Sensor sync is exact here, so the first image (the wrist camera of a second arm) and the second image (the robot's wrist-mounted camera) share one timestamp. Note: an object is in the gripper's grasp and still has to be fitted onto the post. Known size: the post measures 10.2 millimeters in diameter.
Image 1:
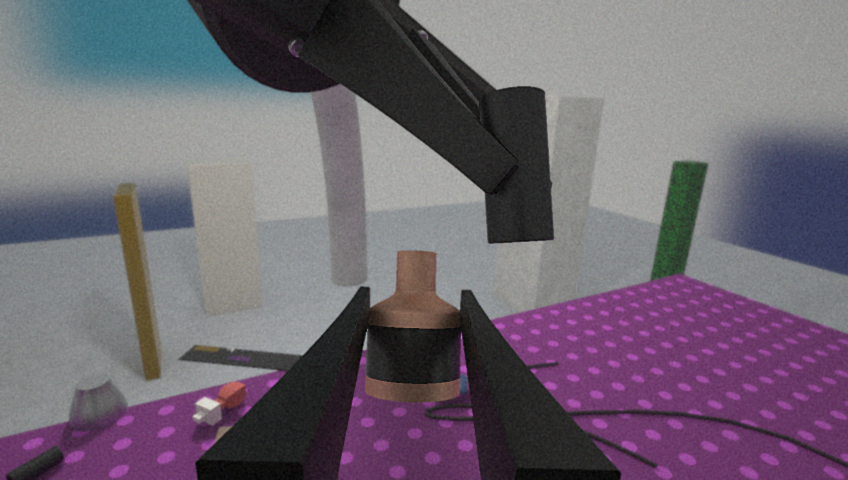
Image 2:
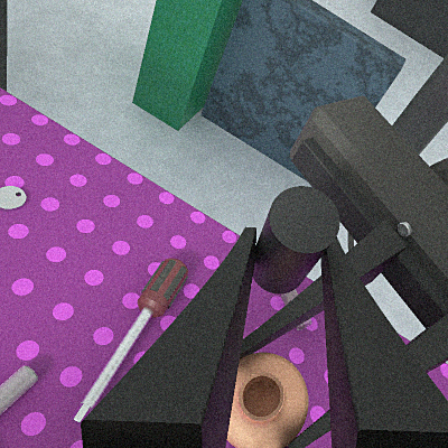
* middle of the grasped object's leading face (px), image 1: (520, 242)
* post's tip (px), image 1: (416, 252)
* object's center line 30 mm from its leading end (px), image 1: (511, 102)
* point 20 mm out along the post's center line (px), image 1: (419, 175)
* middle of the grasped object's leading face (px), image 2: (278, 266)
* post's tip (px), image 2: (261, 396)
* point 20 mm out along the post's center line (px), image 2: (261, 386)
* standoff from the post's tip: 1.1 mm
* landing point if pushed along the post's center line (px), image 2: (278, 267)
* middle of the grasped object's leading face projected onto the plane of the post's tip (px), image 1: (520, 247)
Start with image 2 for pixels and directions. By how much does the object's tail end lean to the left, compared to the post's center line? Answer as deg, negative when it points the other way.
-8
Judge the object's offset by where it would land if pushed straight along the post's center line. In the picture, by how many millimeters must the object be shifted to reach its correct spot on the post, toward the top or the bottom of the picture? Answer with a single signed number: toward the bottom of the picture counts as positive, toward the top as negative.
+29.4 mm
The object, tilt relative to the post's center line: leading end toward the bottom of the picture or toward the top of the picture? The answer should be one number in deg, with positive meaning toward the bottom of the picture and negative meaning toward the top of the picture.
-1
